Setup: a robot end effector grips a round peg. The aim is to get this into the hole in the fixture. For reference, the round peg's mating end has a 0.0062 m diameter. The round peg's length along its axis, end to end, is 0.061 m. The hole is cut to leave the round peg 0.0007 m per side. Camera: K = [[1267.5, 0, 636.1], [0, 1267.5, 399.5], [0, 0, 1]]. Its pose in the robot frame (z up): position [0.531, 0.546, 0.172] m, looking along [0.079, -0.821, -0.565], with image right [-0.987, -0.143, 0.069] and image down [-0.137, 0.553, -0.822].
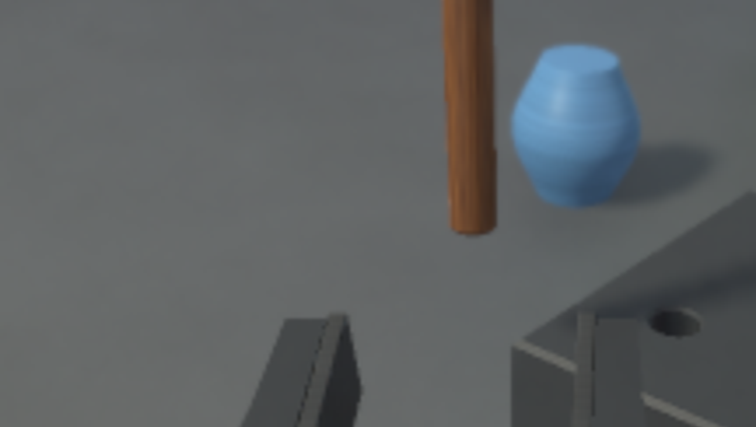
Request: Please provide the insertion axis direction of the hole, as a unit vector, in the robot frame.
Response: [0.00, 0.00, -1.00]
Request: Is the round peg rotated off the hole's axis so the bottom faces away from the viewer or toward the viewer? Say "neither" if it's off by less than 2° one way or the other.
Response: toward
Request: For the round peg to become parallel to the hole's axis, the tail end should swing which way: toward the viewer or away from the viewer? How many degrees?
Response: toward, 9°
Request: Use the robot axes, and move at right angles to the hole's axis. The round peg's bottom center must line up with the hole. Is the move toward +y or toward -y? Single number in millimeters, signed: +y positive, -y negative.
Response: -12
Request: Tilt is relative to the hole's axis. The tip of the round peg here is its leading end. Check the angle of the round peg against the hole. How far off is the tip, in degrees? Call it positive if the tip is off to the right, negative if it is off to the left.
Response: +2°
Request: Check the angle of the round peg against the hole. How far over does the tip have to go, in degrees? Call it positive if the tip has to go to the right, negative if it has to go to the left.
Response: -2°
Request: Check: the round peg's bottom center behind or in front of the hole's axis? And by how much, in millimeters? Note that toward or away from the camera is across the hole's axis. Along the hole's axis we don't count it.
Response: in front, 8 mm
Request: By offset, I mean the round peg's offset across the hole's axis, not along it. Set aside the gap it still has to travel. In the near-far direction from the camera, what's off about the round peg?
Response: It's too near the camera.
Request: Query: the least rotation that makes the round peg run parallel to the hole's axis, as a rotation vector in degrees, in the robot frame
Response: [-8, -3, 0]
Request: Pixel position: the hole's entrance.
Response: [675, 321]
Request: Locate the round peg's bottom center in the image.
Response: [473, 229]
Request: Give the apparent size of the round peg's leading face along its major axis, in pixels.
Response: 39 px
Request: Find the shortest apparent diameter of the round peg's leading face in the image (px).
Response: 12 px
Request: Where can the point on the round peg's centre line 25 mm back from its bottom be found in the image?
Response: [468, 32]
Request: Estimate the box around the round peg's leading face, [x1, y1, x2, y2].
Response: [454, 223, 493, 235]
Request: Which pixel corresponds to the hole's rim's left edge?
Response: [649, 319]
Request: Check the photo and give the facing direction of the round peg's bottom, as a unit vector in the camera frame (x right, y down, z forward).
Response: [-0.03, 0.90, 0.43]
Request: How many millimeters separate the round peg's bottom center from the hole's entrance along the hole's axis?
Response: 17 mm
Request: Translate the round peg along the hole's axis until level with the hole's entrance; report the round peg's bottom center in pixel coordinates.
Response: [474, 341]
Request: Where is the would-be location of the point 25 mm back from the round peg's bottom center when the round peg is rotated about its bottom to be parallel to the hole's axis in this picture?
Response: [472, 41]
